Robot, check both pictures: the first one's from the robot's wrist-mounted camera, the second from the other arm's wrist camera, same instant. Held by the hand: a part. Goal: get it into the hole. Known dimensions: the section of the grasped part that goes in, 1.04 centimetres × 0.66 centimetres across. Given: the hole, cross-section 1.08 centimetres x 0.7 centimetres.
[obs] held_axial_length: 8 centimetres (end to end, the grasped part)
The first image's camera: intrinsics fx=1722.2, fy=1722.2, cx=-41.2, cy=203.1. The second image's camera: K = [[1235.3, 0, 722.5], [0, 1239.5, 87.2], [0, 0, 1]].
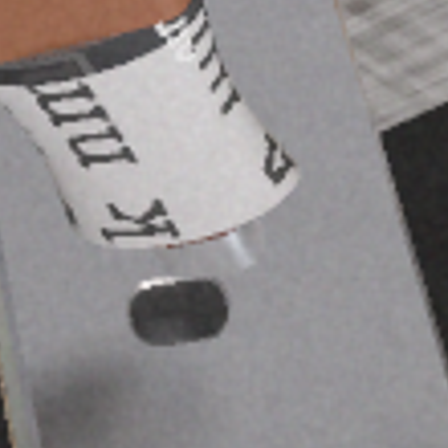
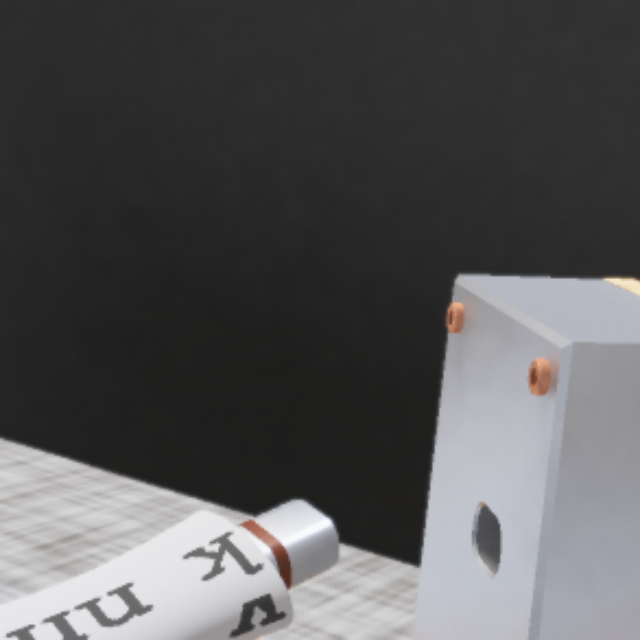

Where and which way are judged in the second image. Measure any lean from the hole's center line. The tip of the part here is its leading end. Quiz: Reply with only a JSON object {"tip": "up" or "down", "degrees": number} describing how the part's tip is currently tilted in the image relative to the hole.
{"tip": "up", "degrees": 20}
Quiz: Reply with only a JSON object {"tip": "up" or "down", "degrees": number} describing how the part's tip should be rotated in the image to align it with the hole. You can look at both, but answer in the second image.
{"tip": "down", "degrees": 20}
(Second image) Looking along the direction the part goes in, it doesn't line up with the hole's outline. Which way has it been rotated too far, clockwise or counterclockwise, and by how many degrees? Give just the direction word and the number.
clockwise 10
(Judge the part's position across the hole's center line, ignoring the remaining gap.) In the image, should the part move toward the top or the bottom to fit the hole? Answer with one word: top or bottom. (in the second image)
bottom
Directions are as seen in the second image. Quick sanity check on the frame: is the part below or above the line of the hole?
Above
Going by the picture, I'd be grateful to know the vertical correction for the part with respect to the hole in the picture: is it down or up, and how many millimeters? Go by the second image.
Down, 2.2 mm
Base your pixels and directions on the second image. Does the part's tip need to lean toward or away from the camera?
It needs to lean toward the camera.
